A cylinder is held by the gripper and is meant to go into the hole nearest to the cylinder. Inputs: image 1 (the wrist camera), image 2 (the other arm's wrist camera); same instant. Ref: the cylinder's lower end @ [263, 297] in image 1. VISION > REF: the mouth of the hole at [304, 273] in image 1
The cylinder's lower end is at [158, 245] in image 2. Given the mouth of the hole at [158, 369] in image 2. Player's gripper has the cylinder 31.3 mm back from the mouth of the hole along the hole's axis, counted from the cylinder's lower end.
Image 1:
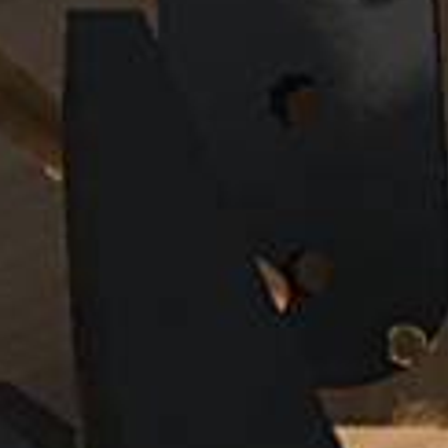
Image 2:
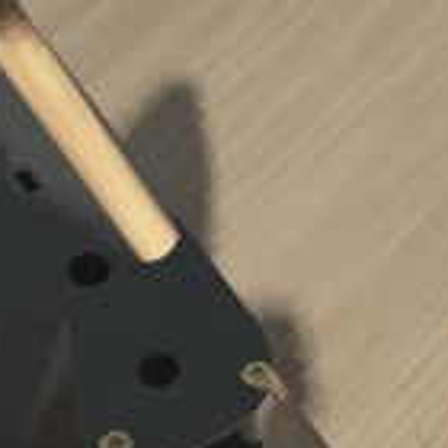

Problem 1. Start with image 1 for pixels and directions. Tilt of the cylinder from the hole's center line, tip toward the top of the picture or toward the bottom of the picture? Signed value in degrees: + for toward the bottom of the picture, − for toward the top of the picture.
23
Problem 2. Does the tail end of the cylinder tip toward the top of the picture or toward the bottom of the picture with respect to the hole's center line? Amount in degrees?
23 deg up
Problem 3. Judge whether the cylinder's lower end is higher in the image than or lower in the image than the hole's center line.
lower
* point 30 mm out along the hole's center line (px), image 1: [265, 278]
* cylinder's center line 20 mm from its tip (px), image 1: [165, 221]
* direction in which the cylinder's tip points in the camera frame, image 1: [0.60, 0.46, 0.65]
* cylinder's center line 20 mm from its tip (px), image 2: [77, 130]
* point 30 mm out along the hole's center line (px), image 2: [151, 241]
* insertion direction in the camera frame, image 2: [-0.04, 0.55, 0.84]
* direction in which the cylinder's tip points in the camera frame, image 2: [0.44, 0.63, 0.64]
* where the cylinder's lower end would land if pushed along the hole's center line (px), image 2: [164, 379]
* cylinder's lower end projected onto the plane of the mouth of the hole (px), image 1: [304, 289]
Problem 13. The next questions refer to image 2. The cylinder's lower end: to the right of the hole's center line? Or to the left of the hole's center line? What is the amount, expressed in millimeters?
0.8 mm right
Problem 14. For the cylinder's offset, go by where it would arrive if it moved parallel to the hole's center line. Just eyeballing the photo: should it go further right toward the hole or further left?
It should go further left.
